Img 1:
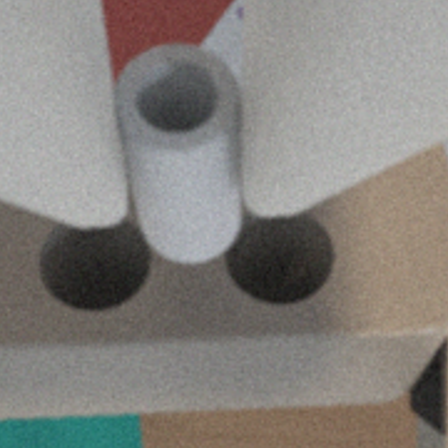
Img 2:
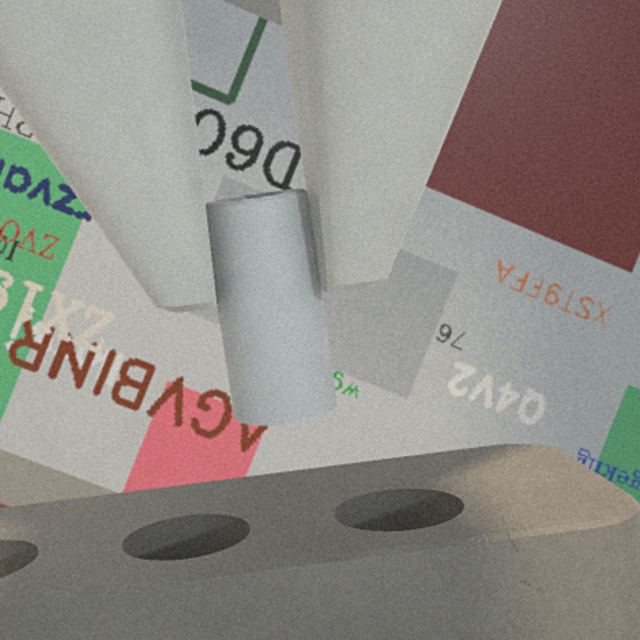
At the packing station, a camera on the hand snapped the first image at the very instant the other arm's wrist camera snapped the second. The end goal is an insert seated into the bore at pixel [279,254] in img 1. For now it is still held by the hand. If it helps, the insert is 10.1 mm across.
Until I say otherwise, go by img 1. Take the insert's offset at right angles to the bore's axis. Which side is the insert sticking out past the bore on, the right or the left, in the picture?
left
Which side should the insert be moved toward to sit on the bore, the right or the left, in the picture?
right
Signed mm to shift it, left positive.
-9.7 mm
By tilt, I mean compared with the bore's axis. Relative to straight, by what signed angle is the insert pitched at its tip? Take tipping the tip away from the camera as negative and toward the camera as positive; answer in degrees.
-3.8°
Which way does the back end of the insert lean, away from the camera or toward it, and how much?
Toward the camera, 3.8 degrees.
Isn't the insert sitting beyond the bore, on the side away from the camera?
No
